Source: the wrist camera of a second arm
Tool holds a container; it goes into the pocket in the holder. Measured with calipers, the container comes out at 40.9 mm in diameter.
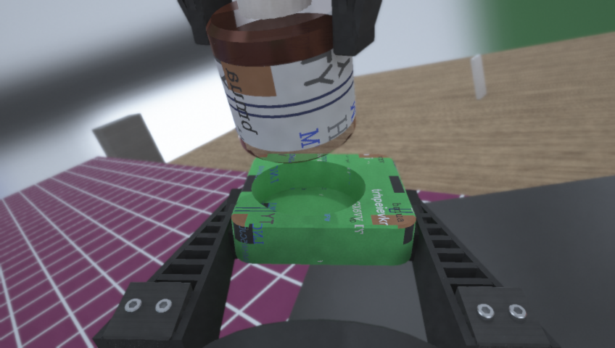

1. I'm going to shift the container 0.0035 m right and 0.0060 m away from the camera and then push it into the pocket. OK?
No. Swing the container's rear end 7° right and 13° away from the camera, pivoting on its leading end. Then make that move, and slide it straight in.
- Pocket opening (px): (308, 184)
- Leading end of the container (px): (298, 130)
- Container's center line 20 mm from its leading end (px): (288, 78)
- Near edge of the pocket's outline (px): (309, 215)
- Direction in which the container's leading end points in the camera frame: [0.13, 0.76, 0.64]
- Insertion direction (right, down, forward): [0.01, 0.89, 0.45]
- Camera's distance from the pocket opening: 14.8 cm
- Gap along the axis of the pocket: 0.0250 m
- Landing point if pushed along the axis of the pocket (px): (299, 192)
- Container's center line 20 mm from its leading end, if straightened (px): (296, 72)
